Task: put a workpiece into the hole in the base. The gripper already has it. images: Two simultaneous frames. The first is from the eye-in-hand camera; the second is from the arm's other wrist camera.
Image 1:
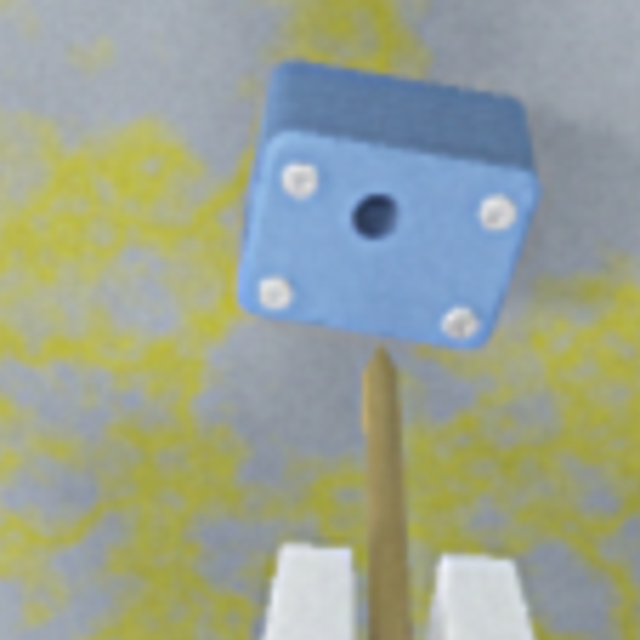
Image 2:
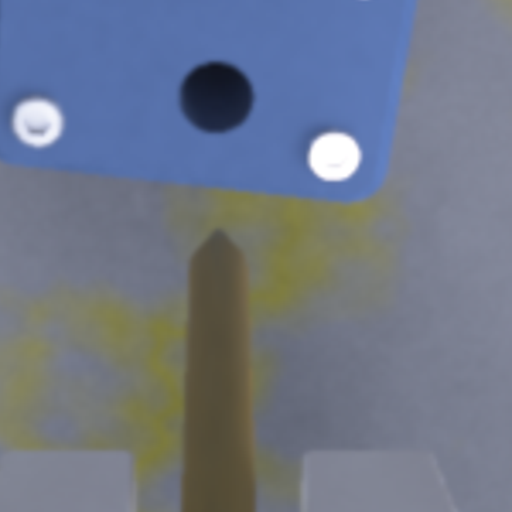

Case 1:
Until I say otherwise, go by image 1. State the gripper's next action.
It's lined up and straight, so slide it straight in.
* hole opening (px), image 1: [376, 216]
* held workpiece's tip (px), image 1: [379, 344]
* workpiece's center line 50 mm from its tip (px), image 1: [390, 620]
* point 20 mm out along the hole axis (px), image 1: [379, 294]
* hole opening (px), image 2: [216, 97]
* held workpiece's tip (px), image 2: [218, 232]
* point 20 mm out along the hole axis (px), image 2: [215, 179]
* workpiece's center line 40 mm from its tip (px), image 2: [218, 497]
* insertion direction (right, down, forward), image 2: [0.00, -0.50, 0.87]
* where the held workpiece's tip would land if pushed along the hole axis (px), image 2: [218, 95]
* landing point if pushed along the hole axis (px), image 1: [374, 218]
